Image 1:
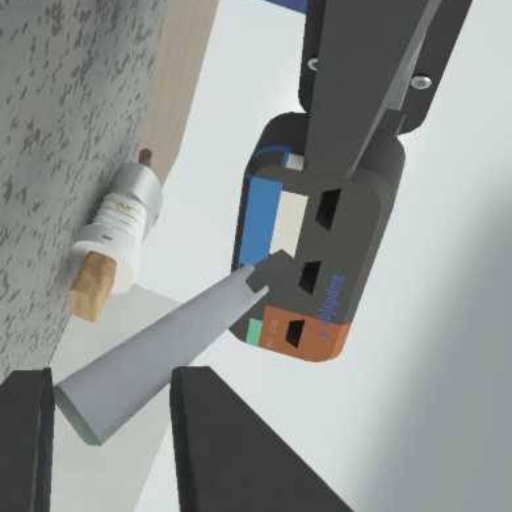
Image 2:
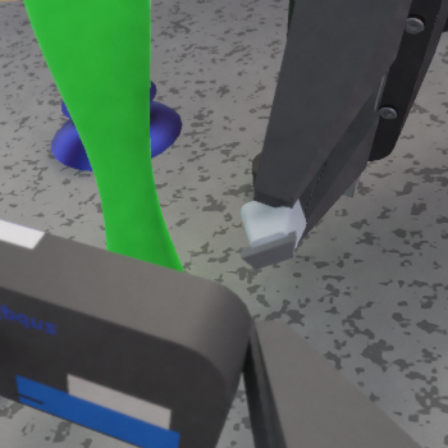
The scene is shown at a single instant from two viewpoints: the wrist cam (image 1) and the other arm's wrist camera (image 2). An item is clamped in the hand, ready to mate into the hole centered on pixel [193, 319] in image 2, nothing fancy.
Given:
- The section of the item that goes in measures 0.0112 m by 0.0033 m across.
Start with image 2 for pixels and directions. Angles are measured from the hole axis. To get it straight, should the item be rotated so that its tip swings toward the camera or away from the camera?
Away from the camera
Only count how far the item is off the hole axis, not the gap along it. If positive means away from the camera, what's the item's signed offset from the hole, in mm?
+3 mm
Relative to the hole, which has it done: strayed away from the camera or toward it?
away
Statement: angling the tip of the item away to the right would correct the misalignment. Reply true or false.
false
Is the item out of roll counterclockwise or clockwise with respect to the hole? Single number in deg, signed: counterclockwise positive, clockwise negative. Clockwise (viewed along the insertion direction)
-31
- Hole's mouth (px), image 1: (326, 208)
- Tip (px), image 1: (278, 260)
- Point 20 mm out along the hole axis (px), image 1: (303, 275)
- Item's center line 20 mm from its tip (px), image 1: (193, 325)
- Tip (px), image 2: (271, 256)
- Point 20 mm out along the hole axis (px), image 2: (227, 246)
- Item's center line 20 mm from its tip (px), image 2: (272, 237)
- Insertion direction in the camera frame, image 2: [-0.40, 0.65, -0.65]
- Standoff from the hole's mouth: 26 mm
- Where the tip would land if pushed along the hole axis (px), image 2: (234, 350)
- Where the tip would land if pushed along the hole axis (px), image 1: (311, 173)
